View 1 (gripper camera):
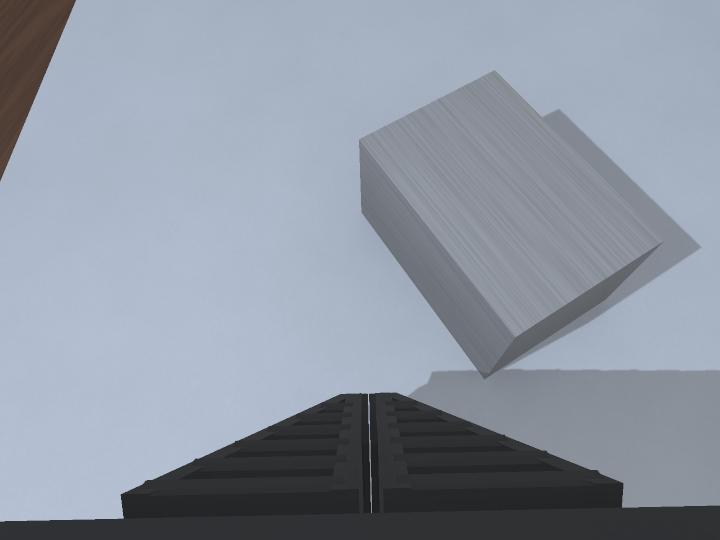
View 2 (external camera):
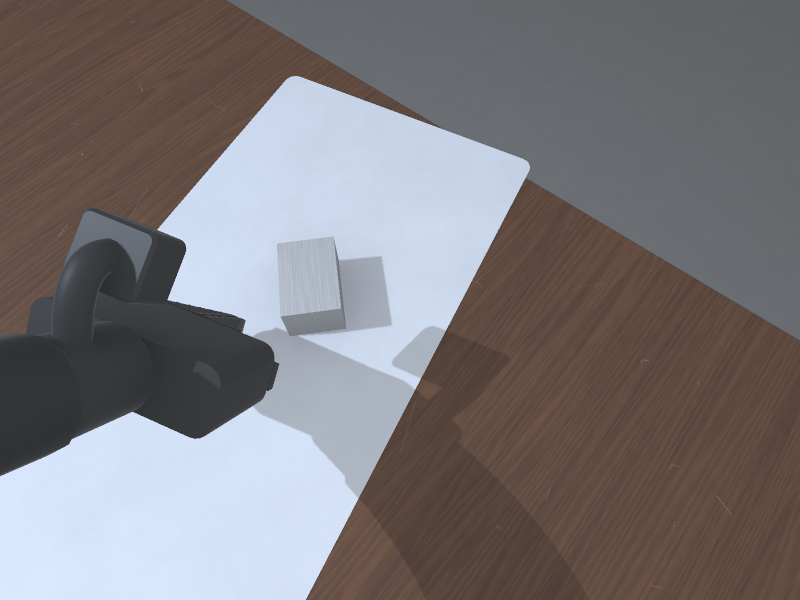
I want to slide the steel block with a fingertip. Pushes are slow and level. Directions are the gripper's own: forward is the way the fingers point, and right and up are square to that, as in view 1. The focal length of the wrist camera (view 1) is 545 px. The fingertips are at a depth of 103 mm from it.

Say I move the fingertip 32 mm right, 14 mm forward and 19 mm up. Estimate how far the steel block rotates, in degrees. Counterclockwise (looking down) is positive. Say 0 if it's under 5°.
24

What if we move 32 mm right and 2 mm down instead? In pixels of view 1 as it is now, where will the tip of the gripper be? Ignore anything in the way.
(538, 436)
